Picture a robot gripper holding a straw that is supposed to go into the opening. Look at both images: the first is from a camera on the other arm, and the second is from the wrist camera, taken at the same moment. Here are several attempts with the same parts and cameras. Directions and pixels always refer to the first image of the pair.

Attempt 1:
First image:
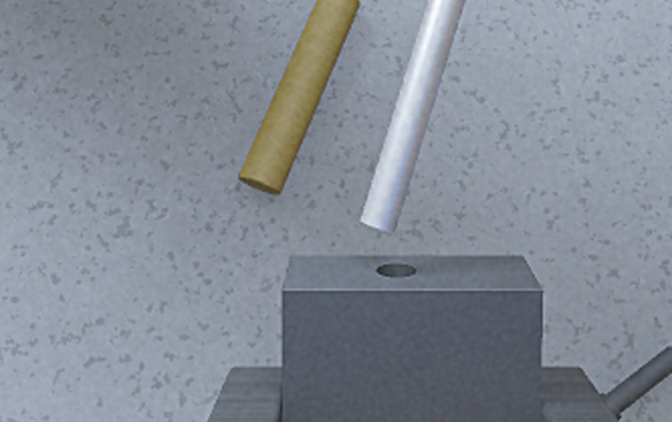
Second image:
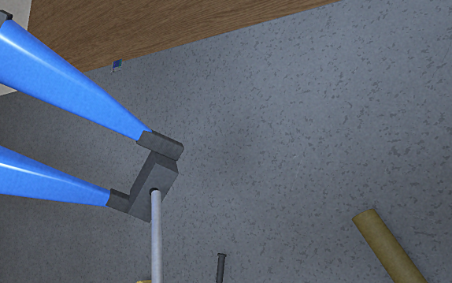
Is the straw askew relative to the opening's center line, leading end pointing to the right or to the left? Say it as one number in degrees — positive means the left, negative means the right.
+17
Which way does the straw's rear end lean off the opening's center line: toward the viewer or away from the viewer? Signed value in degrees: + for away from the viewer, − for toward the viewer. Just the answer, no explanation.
+9
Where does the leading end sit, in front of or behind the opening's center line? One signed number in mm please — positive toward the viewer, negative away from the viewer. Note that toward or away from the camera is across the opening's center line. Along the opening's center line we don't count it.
+0.4
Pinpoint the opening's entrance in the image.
(396, 270)
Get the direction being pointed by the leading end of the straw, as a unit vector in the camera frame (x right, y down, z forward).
[-0.30, 0.95, -0.04]
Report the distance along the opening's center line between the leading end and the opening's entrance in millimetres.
7.2 mm

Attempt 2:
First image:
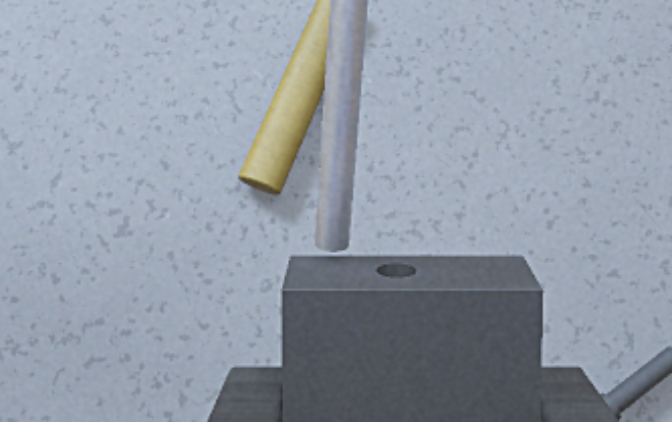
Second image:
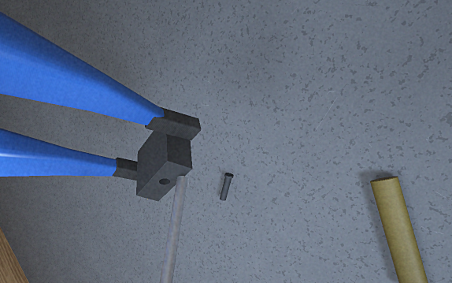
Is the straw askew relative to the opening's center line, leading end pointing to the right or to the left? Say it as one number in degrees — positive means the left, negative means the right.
+4
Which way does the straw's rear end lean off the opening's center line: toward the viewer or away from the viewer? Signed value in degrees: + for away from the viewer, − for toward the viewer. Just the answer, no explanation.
-9
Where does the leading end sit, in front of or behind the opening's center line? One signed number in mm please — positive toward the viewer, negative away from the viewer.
-5.2
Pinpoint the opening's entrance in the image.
(396, 270)
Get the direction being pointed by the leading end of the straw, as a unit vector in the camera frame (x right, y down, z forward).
[-0.07, 0.96, 0.25]
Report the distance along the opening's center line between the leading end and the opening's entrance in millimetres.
2.6 mm
